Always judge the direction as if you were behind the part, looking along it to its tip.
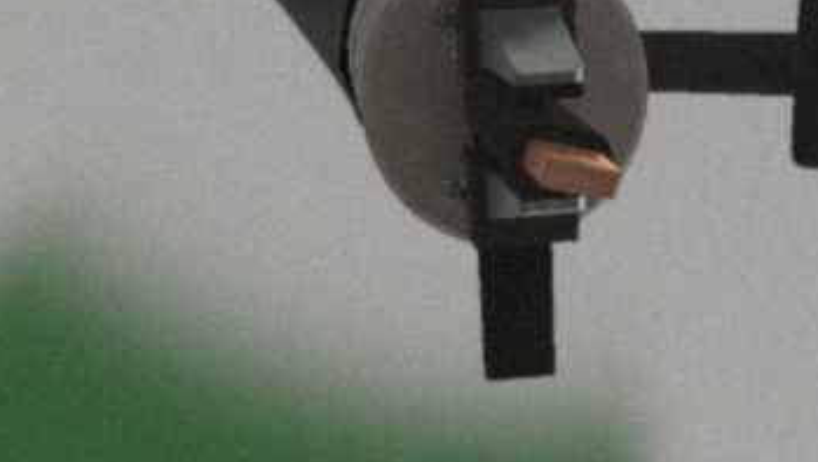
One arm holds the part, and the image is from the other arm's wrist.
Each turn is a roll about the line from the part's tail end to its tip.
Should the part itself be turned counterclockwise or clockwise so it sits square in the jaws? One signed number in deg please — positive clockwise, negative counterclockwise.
16
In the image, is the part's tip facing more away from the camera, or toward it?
toward
